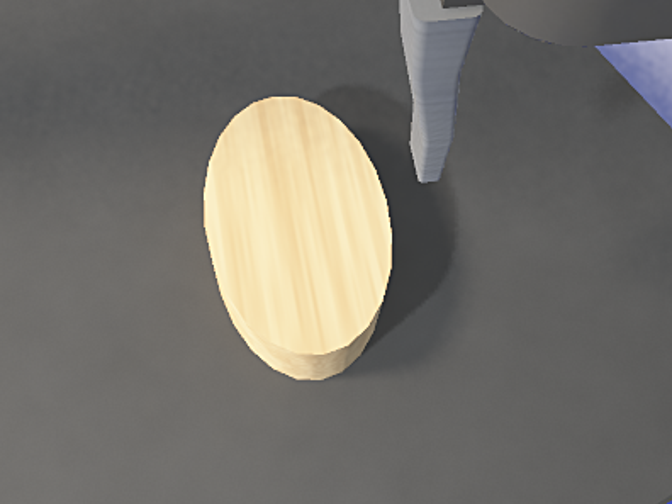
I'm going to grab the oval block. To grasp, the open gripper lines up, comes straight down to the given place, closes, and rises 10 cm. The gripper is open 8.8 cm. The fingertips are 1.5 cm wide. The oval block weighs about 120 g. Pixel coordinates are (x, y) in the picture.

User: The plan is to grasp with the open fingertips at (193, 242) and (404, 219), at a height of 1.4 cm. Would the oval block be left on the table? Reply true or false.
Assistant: false
